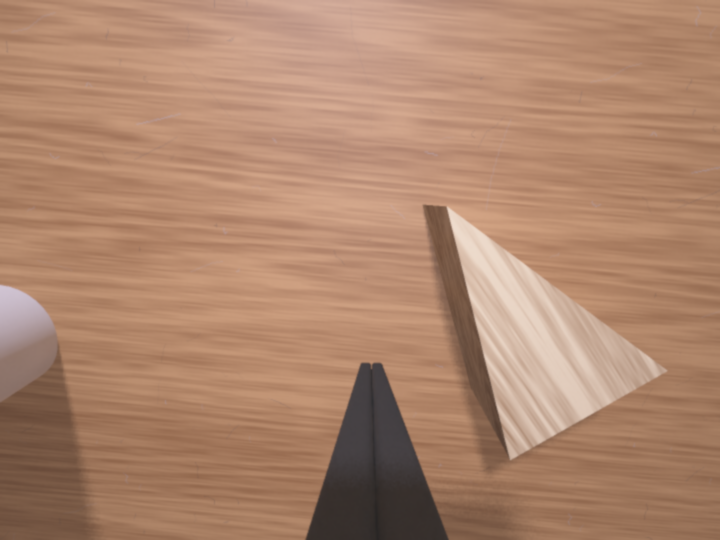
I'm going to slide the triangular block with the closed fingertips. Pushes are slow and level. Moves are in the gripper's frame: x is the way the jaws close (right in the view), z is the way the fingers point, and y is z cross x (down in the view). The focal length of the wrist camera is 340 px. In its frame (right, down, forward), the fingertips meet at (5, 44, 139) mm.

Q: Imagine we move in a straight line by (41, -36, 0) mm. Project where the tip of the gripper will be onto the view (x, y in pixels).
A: (479, 294)

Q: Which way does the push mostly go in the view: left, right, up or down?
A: right

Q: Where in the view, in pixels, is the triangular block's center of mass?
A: (513, 326)

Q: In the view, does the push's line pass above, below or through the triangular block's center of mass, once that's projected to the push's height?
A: Above it

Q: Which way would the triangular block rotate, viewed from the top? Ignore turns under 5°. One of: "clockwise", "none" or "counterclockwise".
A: clockwise
